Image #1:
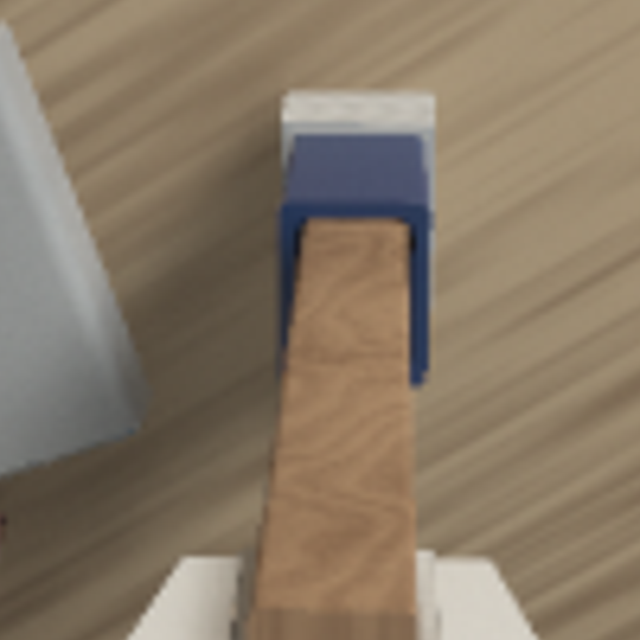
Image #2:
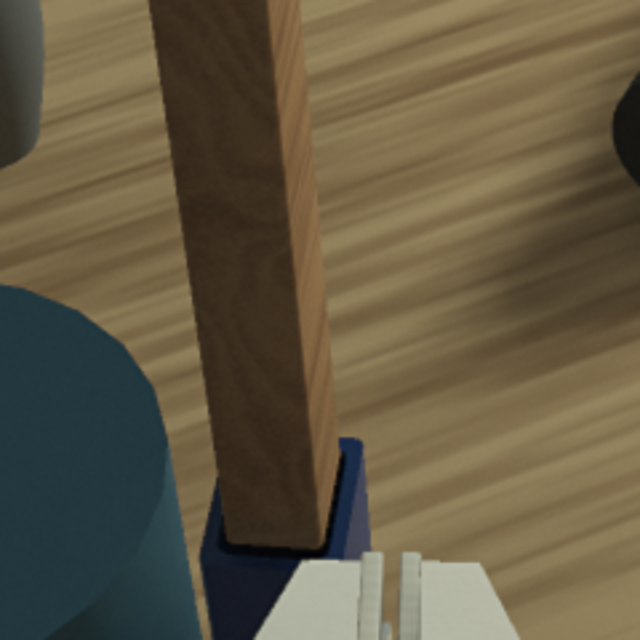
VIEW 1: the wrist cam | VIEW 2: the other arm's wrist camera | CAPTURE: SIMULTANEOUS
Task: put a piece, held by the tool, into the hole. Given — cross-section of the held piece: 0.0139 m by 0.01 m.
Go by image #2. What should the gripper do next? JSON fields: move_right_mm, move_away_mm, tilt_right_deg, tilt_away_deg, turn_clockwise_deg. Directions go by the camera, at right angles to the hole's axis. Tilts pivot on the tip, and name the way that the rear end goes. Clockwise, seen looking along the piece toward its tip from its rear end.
{"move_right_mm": -0.2, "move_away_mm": -0.5, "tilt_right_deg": 0, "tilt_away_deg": 0, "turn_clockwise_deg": 0}
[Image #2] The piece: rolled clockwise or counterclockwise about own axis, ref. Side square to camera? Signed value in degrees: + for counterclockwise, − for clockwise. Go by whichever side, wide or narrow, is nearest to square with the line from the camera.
-14
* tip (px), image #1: (354, 290)
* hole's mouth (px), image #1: (353, 295)
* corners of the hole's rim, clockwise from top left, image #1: (296, 219), (411, 221), (408, 369), (296, 368)
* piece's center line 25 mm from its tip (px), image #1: (350, 365)
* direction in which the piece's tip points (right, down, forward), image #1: [0.01, -0.35, 0.94]
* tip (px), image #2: (284, 495)
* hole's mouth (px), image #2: (282, 500)
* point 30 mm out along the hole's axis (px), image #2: (258, 292)
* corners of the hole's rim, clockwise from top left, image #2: (241, 443), (345, 450), (325, 559), (217, 552)
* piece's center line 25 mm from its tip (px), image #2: (264, 324)
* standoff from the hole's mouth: 0.2 mm
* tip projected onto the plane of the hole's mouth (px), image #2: (284, 496)
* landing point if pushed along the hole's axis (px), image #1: (354, 290)
